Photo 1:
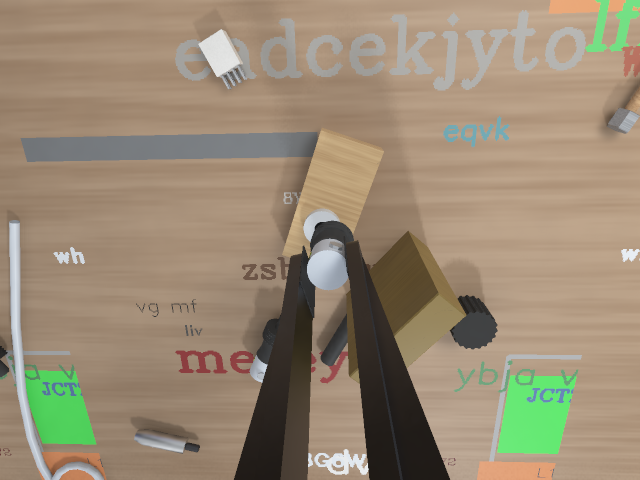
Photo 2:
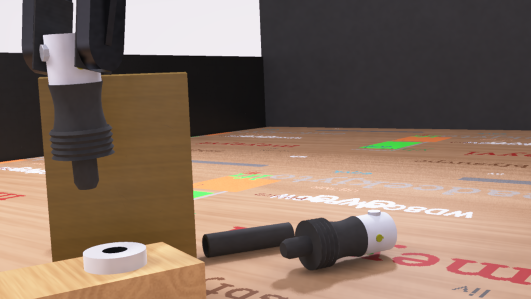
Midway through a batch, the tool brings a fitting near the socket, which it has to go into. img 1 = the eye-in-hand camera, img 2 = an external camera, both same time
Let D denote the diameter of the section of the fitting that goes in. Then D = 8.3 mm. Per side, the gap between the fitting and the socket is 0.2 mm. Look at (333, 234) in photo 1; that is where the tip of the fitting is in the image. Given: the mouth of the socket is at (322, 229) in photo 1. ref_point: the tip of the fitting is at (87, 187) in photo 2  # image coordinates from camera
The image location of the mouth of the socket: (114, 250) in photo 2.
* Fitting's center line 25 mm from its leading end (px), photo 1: (331, 249)
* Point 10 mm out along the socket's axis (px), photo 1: (321, 234)
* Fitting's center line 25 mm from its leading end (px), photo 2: (79, 115)
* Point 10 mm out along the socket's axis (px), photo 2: (112, 221)
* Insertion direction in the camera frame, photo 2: [0.04, 0.99, 0.11]
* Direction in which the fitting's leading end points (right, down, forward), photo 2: [0.06, 0.98, 0.18]
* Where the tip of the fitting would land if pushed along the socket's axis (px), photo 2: (91, 250)
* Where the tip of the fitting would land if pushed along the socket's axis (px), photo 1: (334, 221)

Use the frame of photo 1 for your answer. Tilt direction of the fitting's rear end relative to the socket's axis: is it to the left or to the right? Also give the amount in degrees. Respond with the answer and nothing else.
Left, 2.1°

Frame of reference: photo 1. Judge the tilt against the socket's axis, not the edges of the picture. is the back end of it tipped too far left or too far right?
left

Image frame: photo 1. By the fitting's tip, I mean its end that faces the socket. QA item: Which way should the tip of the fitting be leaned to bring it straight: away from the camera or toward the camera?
The tip should be leaned 3.8° toward the camera.

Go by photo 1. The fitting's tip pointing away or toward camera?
away

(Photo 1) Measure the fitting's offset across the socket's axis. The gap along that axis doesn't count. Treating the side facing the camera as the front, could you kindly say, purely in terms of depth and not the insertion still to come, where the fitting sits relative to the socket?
In front of it

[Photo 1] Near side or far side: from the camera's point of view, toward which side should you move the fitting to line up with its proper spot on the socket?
Far side
